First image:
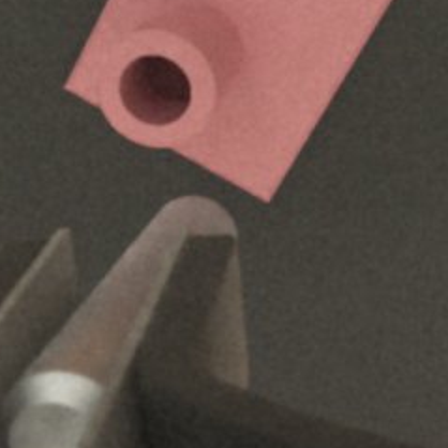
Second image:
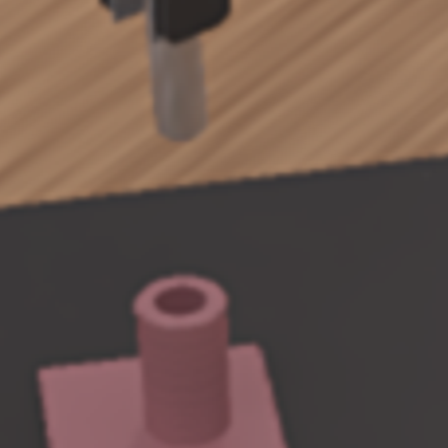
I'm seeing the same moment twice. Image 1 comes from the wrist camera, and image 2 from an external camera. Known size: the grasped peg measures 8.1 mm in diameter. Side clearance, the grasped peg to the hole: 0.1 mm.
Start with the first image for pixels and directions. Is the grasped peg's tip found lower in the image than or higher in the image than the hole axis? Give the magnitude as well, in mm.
Lower, 8.7 mm

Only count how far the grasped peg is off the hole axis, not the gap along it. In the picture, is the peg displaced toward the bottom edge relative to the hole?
Yes

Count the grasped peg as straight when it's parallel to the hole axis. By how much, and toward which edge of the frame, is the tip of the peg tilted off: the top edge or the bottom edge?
3° toward the bottom edge

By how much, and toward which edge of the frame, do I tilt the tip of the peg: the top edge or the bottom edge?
3° toward the top edge

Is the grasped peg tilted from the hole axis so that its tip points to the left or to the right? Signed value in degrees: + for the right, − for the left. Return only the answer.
1

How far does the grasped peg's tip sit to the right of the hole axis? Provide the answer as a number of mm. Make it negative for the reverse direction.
8.6

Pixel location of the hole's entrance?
(155, 90)

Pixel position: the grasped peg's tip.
(197, 232)

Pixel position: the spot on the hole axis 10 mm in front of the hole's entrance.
(133, 112)

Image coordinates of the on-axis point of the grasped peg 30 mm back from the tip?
(103, 374)

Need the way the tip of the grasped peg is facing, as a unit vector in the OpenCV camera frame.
[0.02, -0.30, 0.95]

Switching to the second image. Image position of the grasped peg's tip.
(182, 132)

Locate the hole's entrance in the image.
(180, 300)

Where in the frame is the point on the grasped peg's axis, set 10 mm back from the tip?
(177, 76)

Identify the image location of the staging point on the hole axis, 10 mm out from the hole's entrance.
(177, 246)

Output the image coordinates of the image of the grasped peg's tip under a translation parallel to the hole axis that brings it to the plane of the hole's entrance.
(189, 256)

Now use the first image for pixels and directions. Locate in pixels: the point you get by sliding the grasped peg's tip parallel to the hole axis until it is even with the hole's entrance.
(234, 162)

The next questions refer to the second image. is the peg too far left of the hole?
no

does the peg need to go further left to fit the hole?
yes
